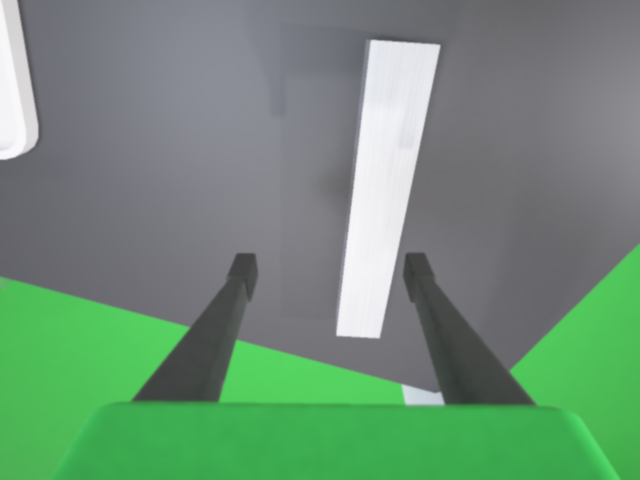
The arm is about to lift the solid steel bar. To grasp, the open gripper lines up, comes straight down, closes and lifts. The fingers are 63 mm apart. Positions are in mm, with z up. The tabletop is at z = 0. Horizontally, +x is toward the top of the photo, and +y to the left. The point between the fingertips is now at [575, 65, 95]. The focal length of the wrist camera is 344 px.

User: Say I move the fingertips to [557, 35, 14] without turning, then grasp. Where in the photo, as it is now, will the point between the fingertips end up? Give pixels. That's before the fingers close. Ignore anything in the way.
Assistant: [374, 217]

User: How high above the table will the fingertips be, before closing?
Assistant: 14 mm

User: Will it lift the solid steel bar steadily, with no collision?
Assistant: Yes.

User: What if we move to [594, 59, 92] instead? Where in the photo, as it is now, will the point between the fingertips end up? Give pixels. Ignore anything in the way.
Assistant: [345, 222]

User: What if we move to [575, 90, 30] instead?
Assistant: [287, 201]

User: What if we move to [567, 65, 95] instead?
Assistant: [329, 280]

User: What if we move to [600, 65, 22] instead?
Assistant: [330, 156]

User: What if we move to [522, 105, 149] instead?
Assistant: [220, 460]

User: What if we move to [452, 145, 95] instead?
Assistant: [197, 424]

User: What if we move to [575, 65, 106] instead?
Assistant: [330, 281]

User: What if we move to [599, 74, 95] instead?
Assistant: [307, 214]
